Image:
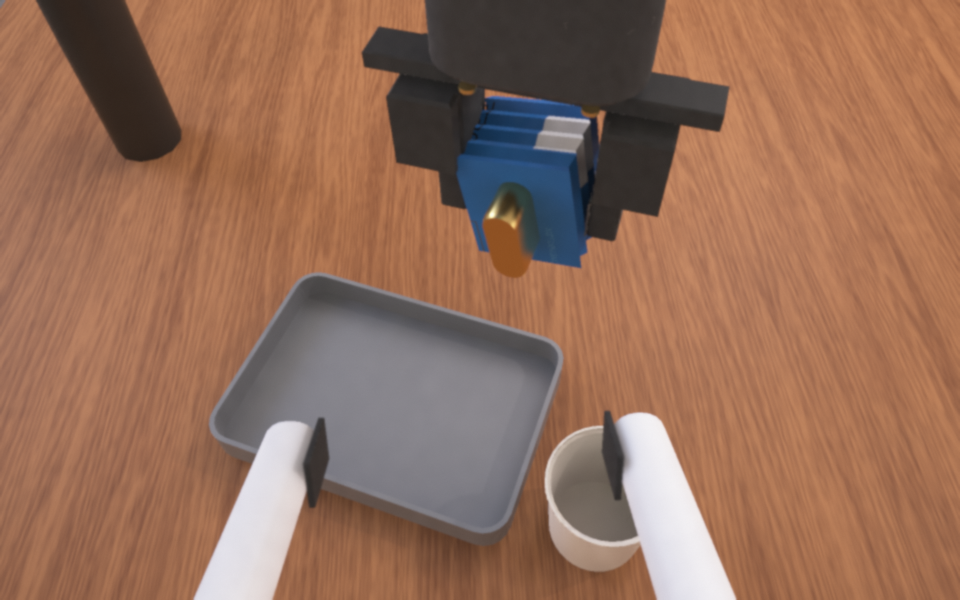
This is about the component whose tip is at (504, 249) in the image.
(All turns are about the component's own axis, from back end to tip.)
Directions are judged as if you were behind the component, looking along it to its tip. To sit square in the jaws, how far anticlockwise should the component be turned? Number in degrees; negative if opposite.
10
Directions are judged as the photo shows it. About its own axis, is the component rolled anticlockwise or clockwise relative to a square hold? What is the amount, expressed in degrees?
10° anticlockwise
